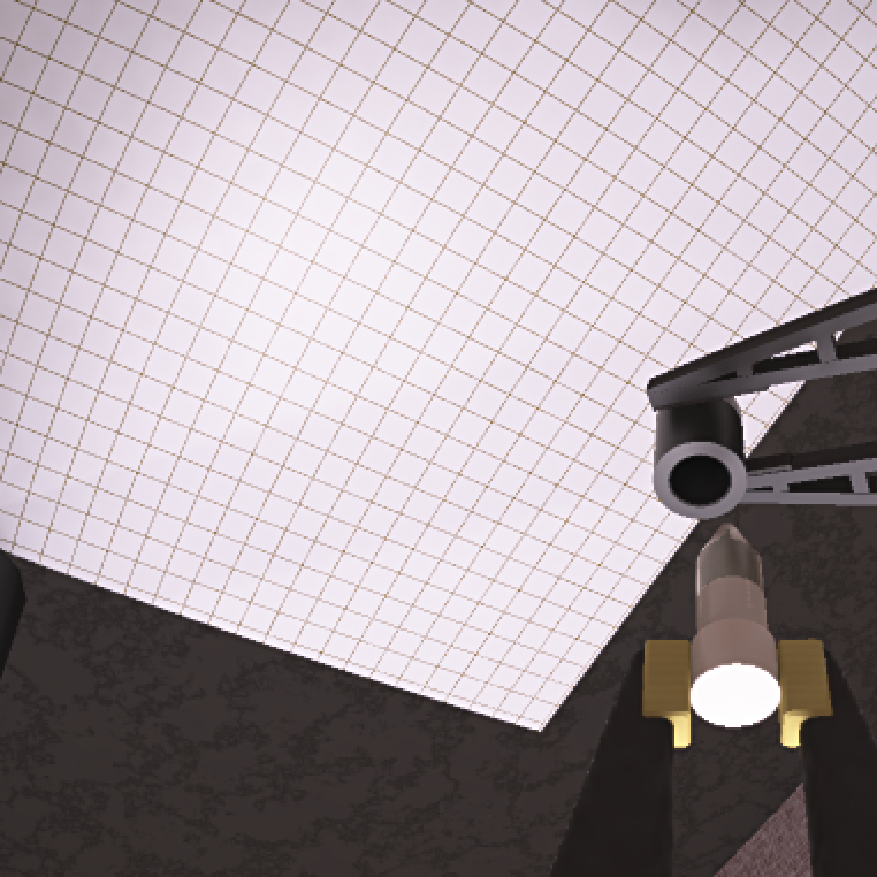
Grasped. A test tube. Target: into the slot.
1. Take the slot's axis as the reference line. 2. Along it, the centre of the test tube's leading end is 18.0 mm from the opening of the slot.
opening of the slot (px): (700, 481)
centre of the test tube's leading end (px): (726, 529)
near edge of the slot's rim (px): (699, 456)
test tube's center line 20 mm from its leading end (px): (731, 608)
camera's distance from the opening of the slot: 18.2 cm
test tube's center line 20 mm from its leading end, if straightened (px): (730, 609)
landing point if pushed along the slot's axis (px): (723, 469)
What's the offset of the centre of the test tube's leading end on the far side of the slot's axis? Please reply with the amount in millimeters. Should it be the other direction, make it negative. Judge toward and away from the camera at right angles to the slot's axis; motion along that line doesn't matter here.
-2.5
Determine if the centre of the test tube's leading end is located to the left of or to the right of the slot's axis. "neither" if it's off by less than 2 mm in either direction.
right
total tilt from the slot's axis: 0°
